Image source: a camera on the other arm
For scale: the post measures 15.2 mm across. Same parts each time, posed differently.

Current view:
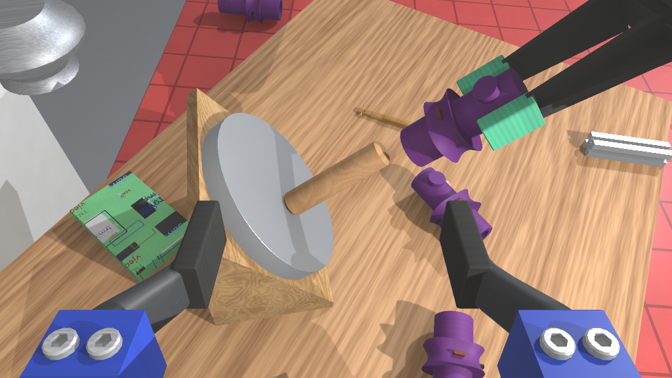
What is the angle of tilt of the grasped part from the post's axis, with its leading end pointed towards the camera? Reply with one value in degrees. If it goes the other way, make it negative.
-14
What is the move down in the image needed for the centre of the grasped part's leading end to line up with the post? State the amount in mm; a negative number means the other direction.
-6
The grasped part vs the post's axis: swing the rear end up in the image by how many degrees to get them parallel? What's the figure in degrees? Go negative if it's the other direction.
0
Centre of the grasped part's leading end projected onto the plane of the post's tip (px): [390, 160]
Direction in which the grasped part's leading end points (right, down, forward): [-0.72, 0.40, 0.56]
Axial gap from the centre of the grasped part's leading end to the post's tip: 14 mm

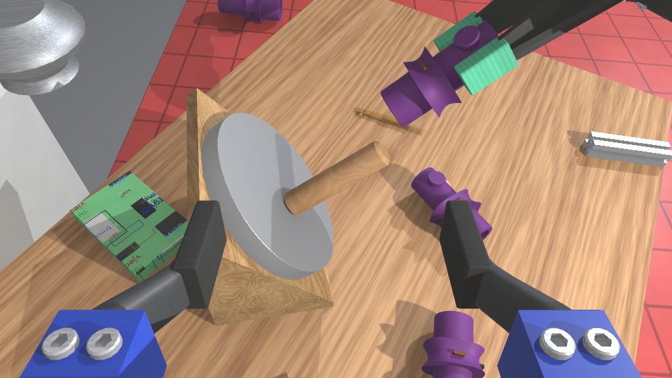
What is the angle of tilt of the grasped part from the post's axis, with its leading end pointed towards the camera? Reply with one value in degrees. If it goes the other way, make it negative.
4
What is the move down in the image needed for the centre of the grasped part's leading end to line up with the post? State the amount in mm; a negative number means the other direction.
17
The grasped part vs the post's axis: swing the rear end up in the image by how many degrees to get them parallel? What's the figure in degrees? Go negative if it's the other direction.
-3
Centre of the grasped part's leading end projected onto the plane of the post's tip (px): [369, 123]
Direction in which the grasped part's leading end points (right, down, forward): [-0.80, 0.52, 0.29]
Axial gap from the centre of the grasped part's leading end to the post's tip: 15 mm

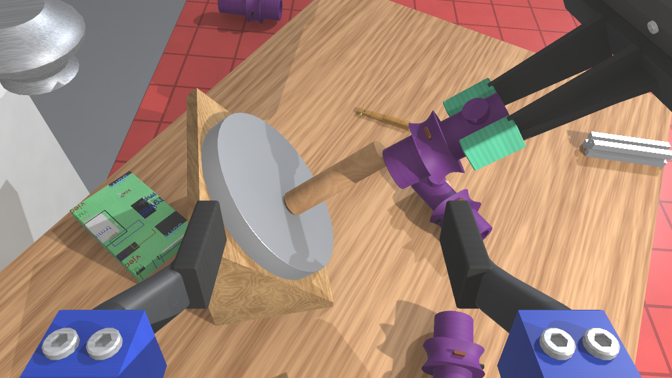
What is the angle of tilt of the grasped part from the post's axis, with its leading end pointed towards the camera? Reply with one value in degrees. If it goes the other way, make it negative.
1
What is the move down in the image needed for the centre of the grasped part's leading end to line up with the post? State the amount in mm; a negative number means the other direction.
-11
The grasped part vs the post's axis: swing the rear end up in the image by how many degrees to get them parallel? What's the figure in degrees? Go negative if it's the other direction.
2
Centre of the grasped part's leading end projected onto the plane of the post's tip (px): [390, 171]
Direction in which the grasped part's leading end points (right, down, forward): [-0.84, 0.43, 0.34]
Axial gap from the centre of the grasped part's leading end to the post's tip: 2 mm

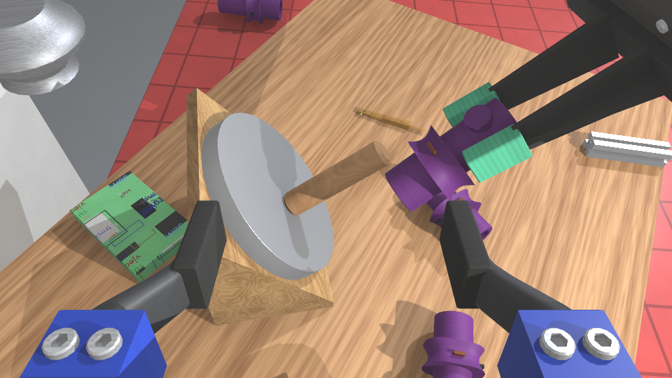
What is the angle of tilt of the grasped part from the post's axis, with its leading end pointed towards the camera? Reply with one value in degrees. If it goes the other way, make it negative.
7
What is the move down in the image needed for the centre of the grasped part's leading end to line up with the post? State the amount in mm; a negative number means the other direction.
-22
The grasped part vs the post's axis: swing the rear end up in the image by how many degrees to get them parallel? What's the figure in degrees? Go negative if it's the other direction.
-7
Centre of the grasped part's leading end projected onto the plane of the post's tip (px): [394, 194]
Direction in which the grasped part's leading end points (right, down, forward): [-0.79, 0.57, 0.22]
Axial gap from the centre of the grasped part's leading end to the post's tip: 2 mm

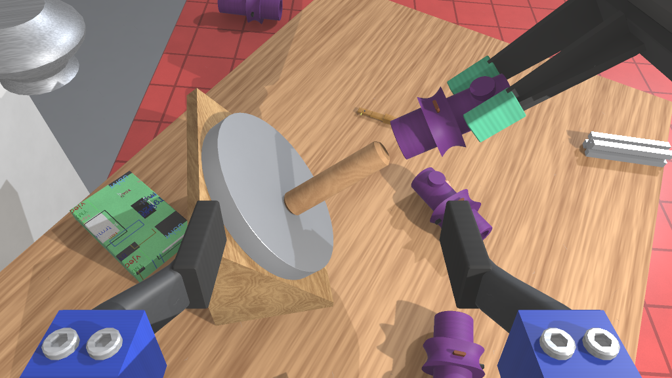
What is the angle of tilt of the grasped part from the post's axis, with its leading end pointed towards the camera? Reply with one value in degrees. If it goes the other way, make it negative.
6
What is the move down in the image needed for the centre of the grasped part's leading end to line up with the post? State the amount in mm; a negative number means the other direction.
1
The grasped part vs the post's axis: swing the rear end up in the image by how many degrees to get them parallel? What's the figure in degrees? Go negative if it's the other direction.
7
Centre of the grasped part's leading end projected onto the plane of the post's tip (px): [384, 148]
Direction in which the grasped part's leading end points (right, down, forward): [-0.89, 0.37, 0.25]
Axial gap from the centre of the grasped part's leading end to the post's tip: 9 mm

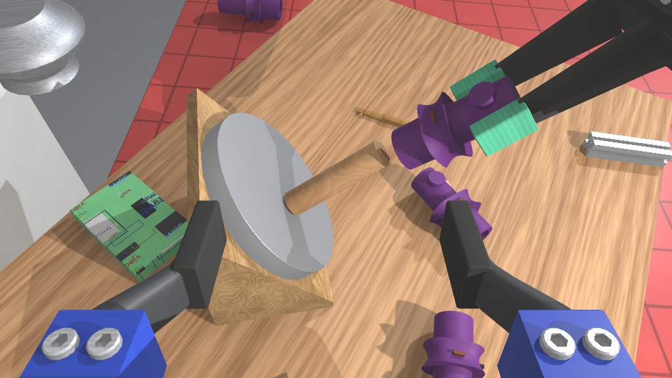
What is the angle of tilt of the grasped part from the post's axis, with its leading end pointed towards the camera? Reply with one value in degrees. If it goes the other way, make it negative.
-10
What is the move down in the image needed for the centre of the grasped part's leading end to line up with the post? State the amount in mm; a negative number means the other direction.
-4
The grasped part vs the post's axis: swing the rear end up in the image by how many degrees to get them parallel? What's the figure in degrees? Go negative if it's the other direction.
4
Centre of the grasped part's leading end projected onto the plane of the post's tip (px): [386, 158]
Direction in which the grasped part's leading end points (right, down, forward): [-0.78, 0.36, 0.51]
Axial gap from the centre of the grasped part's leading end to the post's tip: 10 mm

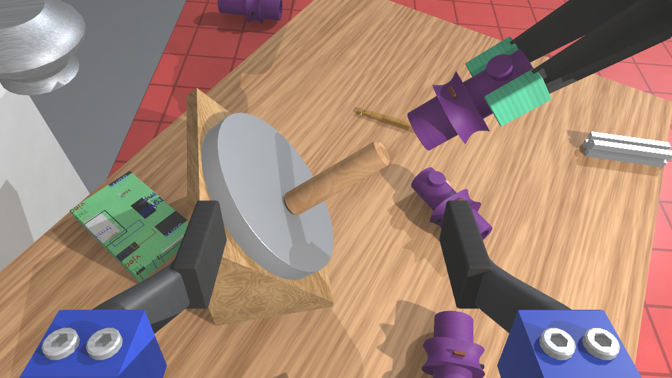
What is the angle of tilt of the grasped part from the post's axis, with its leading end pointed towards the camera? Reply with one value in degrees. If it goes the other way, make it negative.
0
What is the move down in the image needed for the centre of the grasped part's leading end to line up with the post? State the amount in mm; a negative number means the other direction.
0
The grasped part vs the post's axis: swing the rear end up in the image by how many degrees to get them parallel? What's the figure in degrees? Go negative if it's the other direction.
0
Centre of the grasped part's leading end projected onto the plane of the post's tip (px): [384, 151]
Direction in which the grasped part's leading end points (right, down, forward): [-0.82, 0.46, 0.35]
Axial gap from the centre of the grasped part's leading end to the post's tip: 21 mm

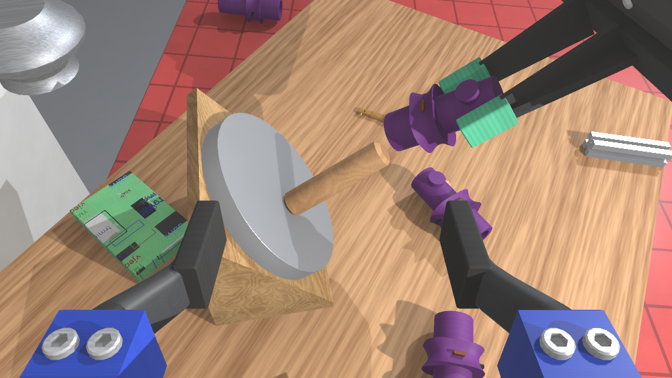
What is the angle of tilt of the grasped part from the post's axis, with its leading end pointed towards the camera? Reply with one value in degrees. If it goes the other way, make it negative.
-14
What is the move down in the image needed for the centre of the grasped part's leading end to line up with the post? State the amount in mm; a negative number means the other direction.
7
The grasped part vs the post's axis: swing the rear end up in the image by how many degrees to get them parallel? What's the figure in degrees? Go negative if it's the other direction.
10
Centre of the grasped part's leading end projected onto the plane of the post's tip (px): [385, 137]
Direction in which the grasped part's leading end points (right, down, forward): [-0.80, 0.23, 0.55]
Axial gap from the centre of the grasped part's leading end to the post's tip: 6 mm
